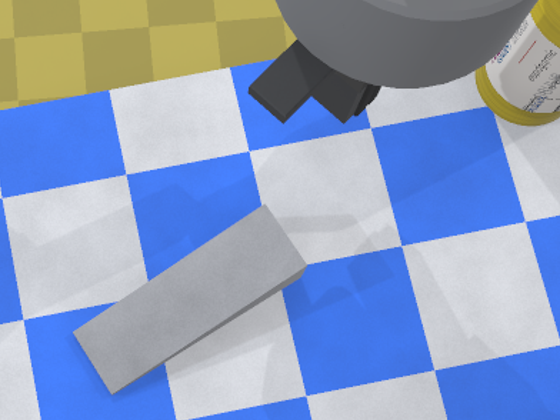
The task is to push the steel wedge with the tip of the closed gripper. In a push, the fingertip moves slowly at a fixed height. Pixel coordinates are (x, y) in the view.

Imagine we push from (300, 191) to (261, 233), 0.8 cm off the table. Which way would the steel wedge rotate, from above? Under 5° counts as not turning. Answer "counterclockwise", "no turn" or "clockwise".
no turn
